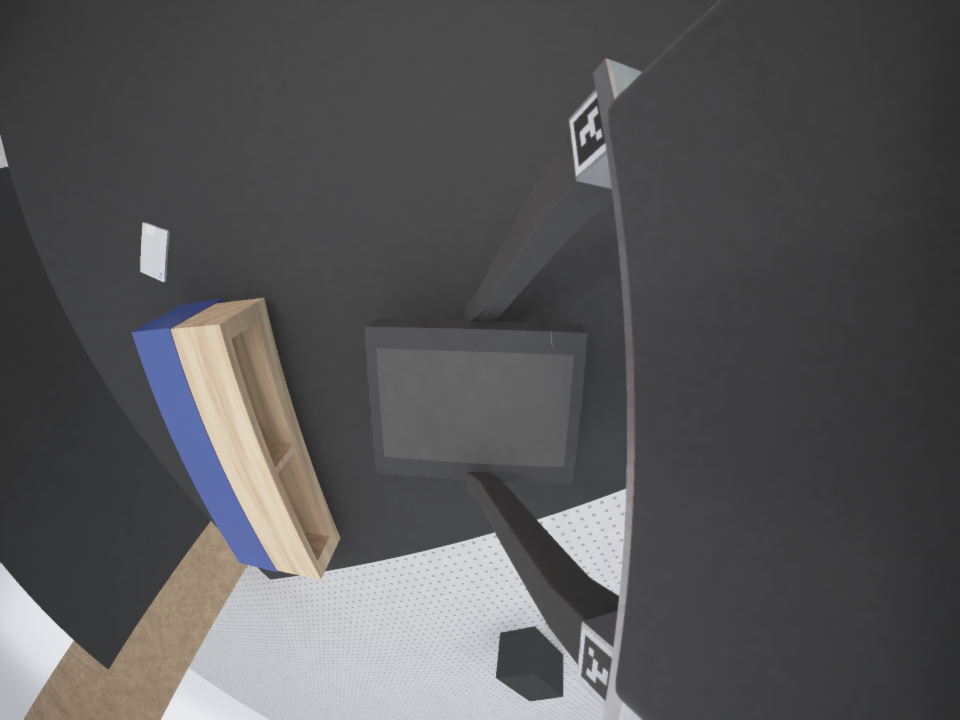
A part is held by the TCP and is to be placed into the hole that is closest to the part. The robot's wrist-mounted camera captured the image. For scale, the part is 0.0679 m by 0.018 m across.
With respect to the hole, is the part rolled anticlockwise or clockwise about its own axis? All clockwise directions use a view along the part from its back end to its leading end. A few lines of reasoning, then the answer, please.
Across its leading end, its midline runs from [371, 323] to [381, 462]
Matched to the hole, that would run from [367, 327] to [384, 456]
So it's rolled about 9° clockwise
=> clockwise

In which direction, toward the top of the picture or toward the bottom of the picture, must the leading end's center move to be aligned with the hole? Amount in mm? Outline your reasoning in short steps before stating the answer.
Leading end at [375, 397], hole at [264, 397]
Gap along the axis ≈ 62.0 mm
Pushed straight in, it lands at [264, 395]
Its miss has a component of 1.5 px toward the top of the picture
Scale that way ≈ 1.99 px/mm
Offset = 1.5 / 1.99 = 0.8 mm
=> down, 0.8 mm

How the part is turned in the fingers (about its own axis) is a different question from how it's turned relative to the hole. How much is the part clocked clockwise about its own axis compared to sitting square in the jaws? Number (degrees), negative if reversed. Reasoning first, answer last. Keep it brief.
Across its leading end, its midline runs from [371, 323] to [381, 462]
Square in the fingers, that would run from [380, 323] to [373, 470]
So it's rolled about 20° anticlockwise
=> -20

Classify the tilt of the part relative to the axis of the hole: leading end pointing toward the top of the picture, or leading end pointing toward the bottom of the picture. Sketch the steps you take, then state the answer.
Leading end at [375, 397]
50 mm back along its center line: [487, 402]
If it were straight, that would be at [486, 396]
The difference has a component of 6.1 px toward the bottom of the picture
At about 2.34 px/mm, that's 6.1 / 2.34 = 2.6 mm
Its back end leans asin(2.6 / 50) = 3° that way, so its leading end points toward the top of the picture
=> up

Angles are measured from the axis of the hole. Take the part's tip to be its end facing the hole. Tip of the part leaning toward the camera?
Yes

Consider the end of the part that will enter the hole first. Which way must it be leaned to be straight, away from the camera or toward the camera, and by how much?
Away from the camera, 2°

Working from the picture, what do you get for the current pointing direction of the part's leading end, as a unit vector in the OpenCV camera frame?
[-1.00, -0.04, 0.09]
